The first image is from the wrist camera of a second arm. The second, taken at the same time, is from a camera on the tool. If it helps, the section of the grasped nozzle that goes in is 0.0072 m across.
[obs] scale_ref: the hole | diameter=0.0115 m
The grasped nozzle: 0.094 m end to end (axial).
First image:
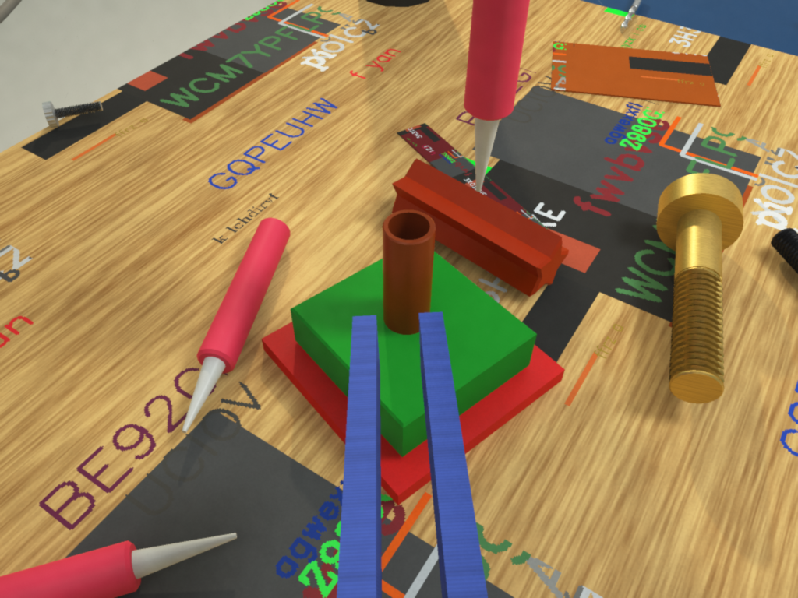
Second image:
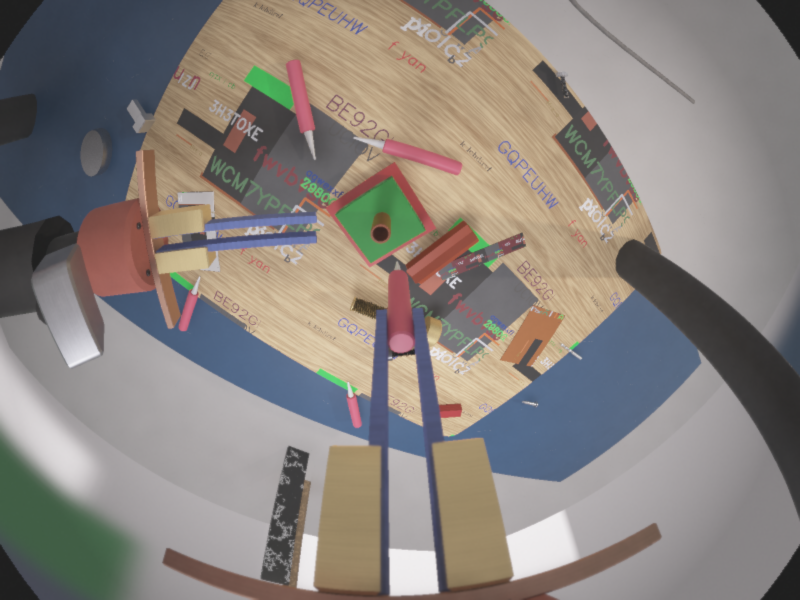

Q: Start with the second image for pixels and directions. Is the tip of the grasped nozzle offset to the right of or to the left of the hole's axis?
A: Right
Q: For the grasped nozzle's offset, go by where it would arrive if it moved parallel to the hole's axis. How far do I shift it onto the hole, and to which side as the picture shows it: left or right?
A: 12.5 mm to the left
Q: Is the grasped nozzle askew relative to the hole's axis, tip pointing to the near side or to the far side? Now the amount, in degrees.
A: 0 degrees
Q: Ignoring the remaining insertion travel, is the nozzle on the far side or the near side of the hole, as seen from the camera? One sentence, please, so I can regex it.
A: It is on the far side.
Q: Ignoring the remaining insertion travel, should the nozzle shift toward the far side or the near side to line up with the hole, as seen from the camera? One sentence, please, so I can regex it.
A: It should shift toward the near side.
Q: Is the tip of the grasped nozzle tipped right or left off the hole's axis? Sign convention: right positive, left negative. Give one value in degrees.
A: 0
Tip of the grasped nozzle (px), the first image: [478, 190]
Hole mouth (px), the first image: [409, 225]
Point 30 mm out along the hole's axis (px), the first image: [411, 131]
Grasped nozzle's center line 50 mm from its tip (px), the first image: [499, 19]
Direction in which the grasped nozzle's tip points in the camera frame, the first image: [-0.01, 0.68, 0.73]
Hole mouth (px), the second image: [380, 234]
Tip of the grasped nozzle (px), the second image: [397, 262]
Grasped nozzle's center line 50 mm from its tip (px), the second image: [398, 295]
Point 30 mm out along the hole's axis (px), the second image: [378, 248]
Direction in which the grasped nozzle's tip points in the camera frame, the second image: [-0.03, -0.51, 0.86]
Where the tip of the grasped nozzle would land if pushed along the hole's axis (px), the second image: [397, 261]
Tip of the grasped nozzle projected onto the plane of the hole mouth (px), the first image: [477, 193]
